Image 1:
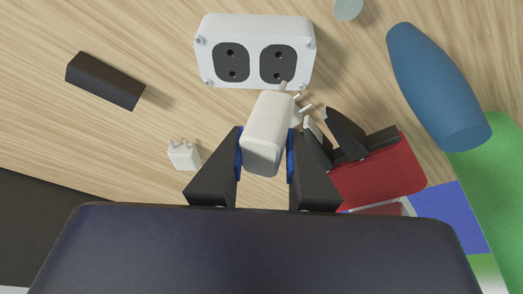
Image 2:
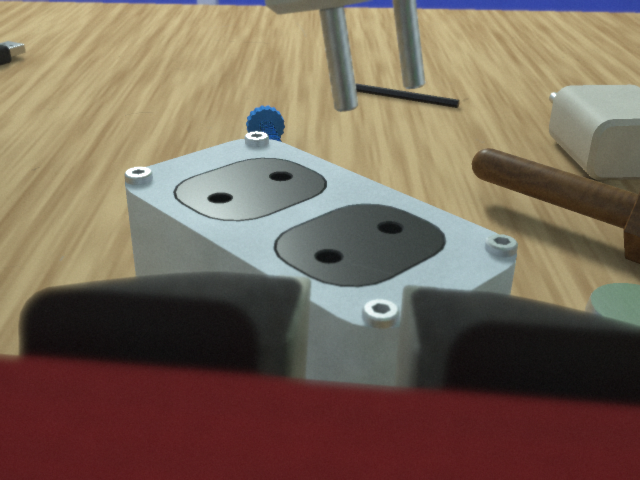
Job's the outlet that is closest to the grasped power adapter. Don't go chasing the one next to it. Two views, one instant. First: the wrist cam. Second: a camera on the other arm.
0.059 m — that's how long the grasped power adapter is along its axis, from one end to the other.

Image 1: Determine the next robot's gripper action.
Tilt the grasped power adapter's tail end 14.2 degrees right, pivoting on its leading end. Shift the grasped power adapter 3.8 mm left and 0.6 mm to the near side. Then push it straight in.
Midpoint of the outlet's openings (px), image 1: (277, 66)
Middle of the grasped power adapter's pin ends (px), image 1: (283, 93)
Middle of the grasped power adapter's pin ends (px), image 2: (382, 98)
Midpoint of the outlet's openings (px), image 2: (360, 241)
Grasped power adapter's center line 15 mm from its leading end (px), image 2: (371, 16)
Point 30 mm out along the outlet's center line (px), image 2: (367, 106)
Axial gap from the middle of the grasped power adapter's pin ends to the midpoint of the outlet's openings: 32.7 mm
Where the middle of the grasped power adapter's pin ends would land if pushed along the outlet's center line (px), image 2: (373, 248)
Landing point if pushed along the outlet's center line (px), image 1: (282, 66)
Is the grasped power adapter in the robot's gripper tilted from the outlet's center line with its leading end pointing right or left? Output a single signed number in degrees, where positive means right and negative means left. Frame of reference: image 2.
11.0
